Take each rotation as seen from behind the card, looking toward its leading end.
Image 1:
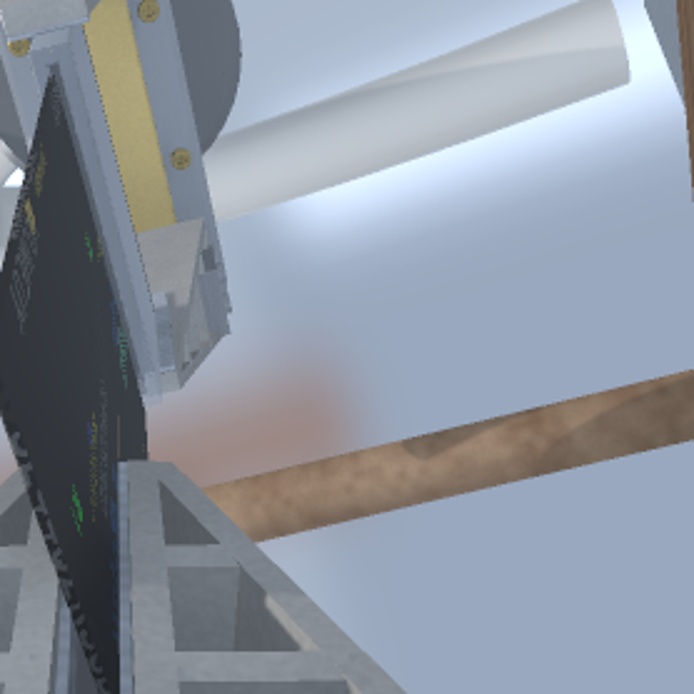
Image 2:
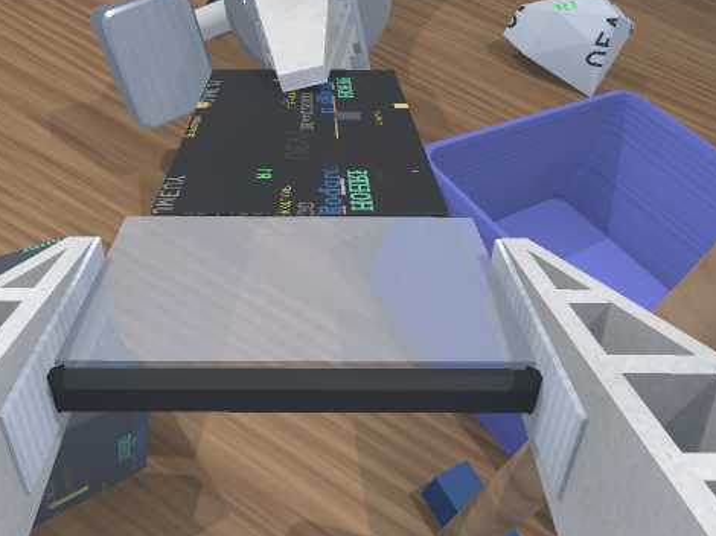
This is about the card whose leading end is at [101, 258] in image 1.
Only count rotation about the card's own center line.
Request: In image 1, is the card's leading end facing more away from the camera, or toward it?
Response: Away
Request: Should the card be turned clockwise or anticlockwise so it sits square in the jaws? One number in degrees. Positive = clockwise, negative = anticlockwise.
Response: 14
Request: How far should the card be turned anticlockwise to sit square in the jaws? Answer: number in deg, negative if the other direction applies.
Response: -14
